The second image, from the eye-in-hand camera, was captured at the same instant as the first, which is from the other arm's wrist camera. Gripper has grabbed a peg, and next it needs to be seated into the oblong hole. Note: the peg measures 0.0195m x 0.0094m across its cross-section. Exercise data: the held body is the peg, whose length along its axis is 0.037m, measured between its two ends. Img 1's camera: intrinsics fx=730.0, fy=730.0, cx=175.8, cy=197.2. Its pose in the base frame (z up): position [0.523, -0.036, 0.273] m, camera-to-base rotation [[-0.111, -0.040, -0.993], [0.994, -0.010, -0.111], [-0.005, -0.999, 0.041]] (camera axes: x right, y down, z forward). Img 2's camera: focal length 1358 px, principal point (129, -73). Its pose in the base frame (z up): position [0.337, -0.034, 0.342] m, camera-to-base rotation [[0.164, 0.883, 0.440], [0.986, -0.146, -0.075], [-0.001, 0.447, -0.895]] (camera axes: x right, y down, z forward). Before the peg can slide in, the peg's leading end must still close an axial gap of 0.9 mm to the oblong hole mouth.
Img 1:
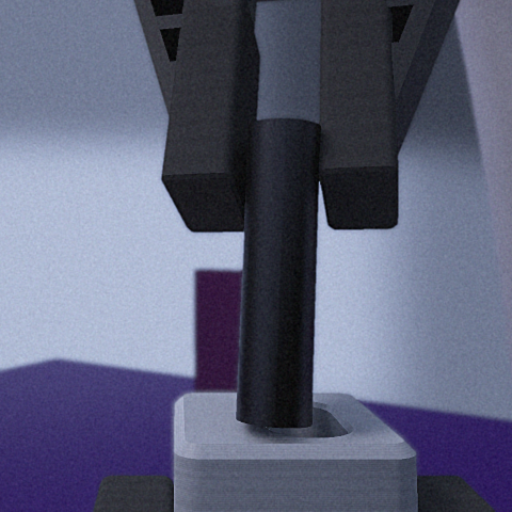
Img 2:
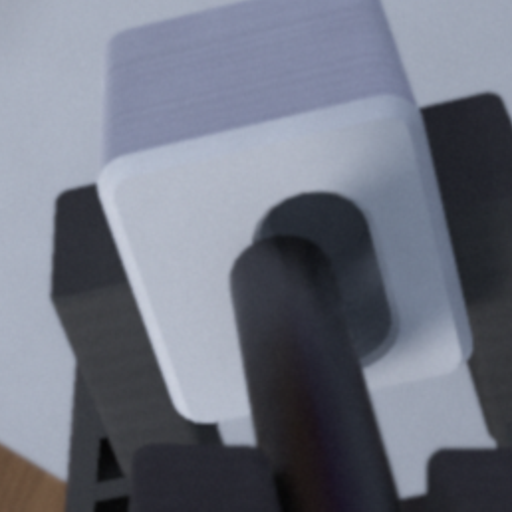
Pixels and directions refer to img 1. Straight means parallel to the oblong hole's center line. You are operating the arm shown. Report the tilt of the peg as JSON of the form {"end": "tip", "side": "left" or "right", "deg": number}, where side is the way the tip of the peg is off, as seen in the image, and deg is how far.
{"end": "tip", "side": "left", "deg": 3}
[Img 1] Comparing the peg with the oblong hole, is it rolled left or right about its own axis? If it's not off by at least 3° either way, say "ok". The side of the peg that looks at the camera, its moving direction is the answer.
left
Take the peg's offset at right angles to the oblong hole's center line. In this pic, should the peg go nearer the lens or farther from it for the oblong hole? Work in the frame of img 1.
Farther
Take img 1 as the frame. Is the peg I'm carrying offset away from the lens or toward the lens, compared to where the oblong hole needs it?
It's offset toward the lens.
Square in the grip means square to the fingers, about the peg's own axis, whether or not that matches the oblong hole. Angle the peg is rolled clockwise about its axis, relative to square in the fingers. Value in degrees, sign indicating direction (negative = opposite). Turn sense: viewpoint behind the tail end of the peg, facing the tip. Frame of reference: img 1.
-10
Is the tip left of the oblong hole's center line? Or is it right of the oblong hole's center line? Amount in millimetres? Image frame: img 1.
left, 3.8 mm
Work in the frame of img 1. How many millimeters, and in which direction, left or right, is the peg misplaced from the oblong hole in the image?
3.8 mm, left
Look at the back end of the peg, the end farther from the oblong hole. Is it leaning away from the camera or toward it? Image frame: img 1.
Away
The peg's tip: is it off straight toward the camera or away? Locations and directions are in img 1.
Toward, by 5°.
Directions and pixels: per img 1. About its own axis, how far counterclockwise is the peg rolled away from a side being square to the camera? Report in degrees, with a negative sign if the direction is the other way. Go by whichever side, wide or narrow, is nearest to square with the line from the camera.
2
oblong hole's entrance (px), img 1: (302, 417)
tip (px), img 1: (272, 414)
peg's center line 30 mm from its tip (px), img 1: (281, 188)
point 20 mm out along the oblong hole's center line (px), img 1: (300, 267)
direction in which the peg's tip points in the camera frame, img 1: [-0.06, 0.99, -0.13]
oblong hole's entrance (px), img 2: (327, 285)
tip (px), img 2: (288, 326)
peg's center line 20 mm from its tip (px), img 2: (325, 489)
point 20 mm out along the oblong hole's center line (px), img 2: (361, 459)
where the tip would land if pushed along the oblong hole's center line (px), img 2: (287, 319)
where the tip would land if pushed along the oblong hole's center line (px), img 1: (272, 422)
